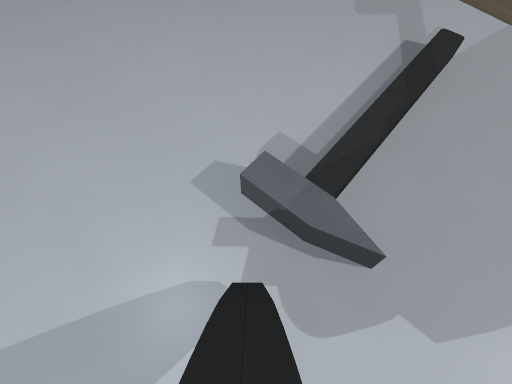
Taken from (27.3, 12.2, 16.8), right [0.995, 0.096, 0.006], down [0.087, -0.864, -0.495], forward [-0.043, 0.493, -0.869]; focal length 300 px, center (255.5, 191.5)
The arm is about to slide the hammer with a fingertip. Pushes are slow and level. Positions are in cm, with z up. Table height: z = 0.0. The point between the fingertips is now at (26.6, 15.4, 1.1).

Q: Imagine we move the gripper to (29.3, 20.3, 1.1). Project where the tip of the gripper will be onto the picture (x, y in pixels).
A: (302, 207)

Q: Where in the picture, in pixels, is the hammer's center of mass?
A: (313, 189)

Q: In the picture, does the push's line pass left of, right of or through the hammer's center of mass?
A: Through it

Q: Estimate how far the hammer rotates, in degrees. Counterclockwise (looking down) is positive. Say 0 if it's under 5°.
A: 0

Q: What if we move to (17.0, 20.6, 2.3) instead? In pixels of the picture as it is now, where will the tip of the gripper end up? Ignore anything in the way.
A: (90, 175)

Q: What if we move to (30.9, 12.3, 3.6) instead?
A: (350, 368)

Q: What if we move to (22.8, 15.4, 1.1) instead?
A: (173, 281)
